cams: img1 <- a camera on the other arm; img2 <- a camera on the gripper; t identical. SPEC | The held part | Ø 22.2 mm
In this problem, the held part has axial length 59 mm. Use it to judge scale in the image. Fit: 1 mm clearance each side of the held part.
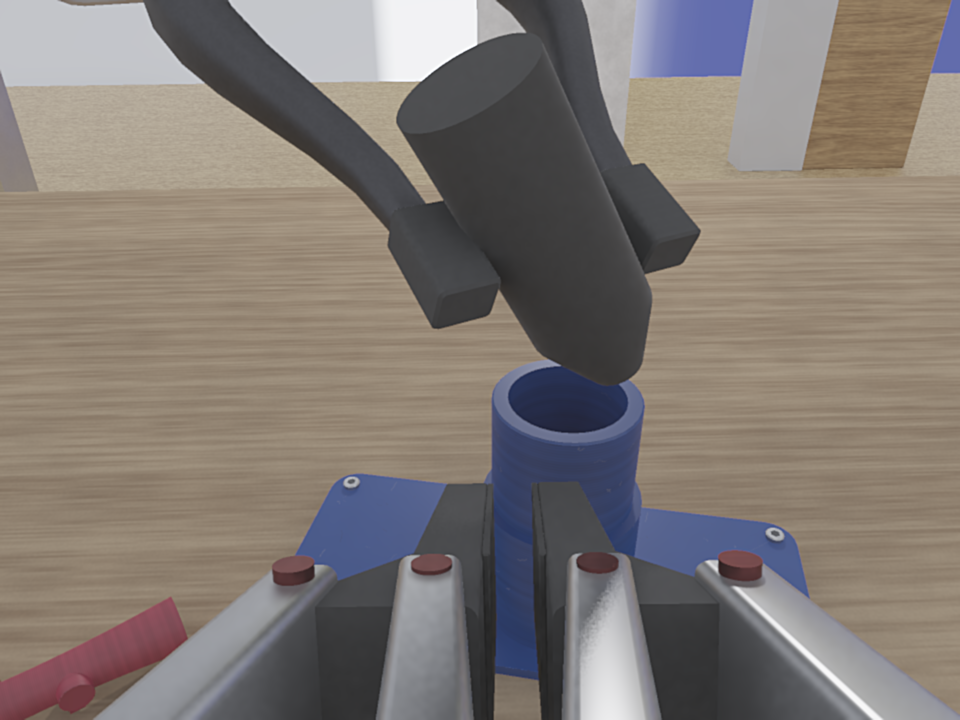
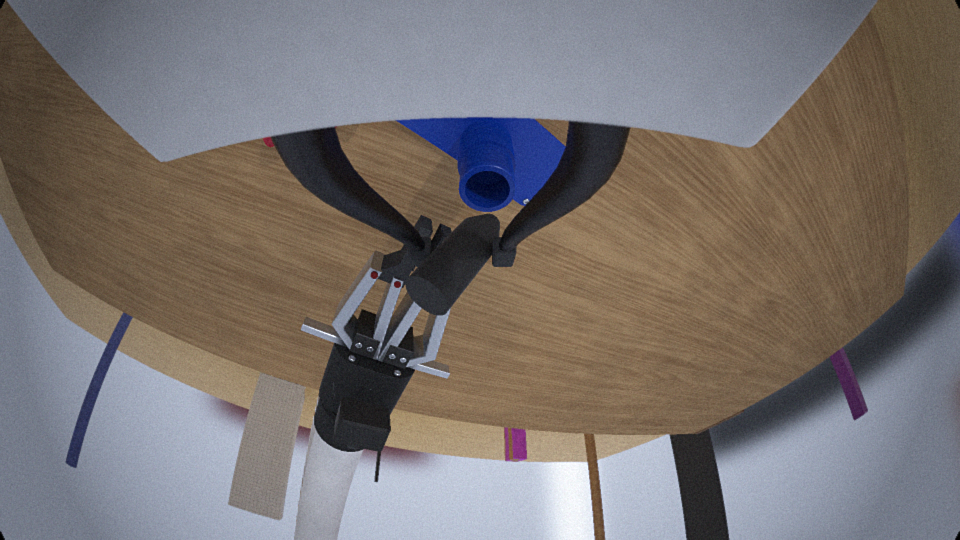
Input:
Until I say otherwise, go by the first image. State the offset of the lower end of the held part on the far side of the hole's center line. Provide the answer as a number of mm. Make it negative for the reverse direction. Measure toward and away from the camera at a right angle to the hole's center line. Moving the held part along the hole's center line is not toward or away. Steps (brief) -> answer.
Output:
The first image: tip at (615, 363), hole at (567, 397)
The second image: tip at (491, 221), hole at (487, 190)
Let g be the gap along the axis, d the offset away from the first image's camera, and s the offset to the right in the first image
s ≈ 8.6 mm
In the first image it looks 6.8 mm out along the axis: 0.83 g + 0.56 d - 0.02 s = 6.8
In the second image it looks 16.9 mm out along the axis: 0.56 g - 0.63 d + 0.54 s = 16.9
Solving: g = 13.5 mm, d = -7.5 mm
Answer: -7.5
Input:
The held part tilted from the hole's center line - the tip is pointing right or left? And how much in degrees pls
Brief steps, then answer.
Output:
Tip at (615, 363)
50 mm back along its center line: (496, 137)
If it were straight, that would be at (645, 76)
The difference has a component of 140.2 px left
At about 6.93 px/mm, that's 140.2 / 6.93 = 20.2 mm
Its back end leans asin(20.2 / 50) = 24° that way, so its tip points right
Answer: Right, 24°
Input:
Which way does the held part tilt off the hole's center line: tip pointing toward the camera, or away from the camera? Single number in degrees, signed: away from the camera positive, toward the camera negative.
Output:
17
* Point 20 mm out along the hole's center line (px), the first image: (573, 309)
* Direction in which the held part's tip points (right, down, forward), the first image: [0.45, 0.64, 0.62]
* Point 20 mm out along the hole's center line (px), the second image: (488, 212)
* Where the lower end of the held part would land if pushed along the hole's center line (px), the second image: (490, 206)
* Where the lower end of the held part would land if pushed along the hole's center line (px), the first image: (609, 423)
